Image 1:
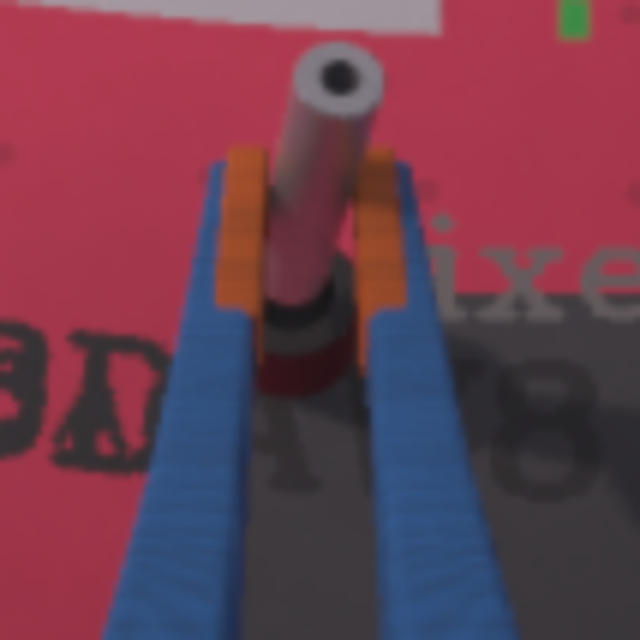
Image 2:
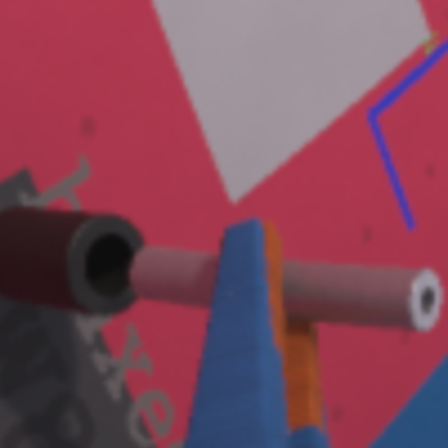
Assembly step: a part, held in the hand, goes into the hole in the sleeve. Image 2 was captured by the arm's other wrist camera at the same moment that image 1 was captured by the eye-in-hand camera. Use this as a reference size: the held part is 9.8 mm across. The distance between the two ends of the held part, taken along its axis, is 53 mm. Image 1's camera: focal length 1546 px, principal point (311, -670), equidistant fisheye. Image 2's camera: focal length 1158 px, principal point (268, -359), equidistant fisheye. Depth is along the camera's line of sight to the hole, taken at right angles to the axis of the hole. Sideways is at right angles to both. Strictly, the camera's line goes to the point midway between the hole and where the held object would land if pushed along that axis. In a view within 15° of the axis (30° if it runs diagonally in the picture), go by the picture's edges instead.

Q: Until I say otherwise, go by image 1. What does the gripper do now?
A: Tilt the part's rear end 6.6° to the left and 5.1° toward the viewer, pivoting on its leading end. Then guide it straight in.

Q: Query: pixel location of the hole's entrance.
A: (290, 290)

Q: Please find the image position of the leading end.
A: (289, 271)

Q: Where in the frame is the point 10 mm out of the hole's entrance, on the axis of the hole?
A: (289, 269)

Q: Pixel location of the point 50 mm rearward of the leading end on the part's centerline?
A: (337, 90)

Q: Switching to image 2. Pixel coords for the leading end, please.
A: (149, 272)

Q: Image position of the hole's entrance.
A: (110, 265)

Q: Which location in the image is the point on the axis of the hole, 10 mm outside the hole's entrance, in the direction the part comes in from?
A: (148, 270)

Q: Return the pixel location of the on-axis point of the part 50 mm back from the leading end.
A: (410, 299)

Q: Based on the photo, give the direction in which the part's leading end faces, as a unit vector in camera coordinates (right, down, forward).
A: [-0.83, 0.21, 0.52]

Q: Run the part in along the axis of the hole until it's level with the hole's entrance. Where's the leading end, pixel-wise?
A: (108, 267)

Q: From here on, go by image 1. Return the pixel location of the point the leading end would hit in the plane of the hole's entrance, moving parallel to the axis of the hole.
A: (290, 294)
